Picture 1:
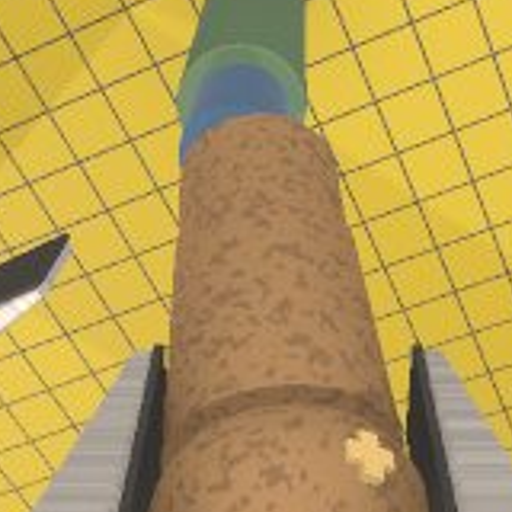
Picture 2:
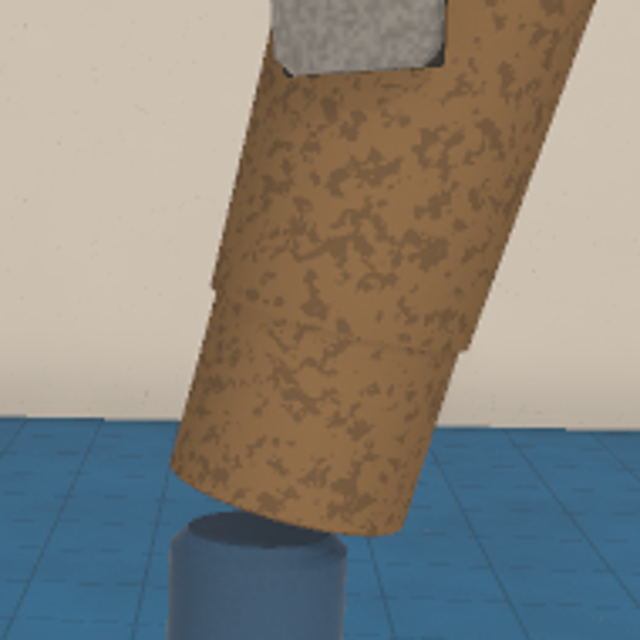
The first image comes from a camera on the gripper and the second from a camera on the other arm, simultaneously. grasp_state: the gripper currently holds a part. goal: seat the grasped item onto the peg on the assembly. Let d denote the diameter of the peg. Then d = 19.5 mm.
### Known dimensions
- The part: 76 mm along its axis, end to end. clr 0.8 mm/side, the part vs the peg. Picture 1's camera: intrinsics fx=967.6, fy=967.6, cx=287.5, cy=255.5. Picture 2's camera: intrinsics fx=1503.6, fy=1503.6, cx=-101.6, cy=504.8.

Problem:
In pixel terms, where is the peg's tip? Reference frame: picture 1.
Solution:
[233, 162]

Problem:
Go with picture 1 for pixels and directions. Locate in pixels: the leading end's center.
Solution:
[258, 177]

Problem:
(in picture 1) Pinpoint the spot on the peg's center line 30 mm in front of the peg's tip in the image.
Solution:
[221, 250]

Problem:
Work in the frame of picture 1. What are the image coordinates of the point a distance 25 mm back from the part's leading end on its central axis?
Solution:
[267, 280]

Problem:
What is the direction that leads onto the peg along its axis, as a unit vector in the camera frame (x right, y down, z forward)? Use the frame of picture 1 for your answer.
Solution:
[0.01, -0.51, 0.86]

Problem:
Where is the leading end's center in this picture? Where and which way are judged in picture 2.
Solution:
[284, 494]

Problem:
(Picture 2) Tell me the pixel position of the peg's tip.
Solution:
[258, 528]

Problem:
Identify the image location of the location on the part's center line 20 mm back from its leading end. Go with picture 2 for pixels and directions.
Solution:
[335, 323]

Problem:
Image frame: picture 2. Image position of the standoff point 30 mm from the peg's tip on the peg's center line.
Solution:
[268, 258]

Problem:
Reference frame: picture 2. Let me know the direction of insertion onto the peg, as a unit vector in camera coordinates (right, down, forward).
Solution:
[0.02, 0.97, 0.26]

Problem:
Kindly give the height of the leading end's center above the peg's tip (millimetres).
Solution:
3.1

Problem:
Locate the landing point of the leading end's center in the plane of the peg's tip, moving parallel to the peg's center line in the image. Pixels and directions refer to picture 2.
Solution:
[283, 520]

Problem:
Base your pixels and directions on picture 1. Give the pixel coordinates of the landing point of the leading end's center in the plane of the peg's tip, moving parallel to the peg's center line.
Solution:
[259, 169]

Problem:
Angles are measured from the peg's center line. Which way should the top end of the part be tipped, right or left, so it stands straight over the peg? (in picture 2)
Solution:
It should be tipped left.

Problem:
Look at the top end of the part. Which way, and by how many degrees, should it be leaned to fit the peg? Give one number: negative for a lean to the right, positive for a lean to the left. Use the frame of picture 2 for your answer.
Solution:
+13°

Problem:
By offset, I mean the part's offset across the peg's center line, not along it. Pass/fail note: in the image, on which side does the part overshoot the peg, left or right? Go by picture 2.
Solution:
Right

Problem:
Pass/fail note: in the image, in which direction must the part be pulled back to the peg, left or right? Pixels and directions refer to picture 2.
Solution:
Left

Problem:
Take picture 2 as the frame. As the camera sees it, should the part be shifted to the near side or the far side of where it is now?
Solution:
the near side

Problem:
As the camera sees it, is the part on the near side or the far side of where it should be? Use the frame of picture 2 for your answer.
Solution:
the far side

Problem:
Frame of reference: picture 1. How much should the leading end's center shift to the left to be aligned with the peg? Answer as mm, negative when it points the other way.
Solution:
4.5

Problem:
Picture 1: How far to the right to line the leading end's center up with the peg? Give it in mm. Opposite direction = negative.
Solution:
-4.5
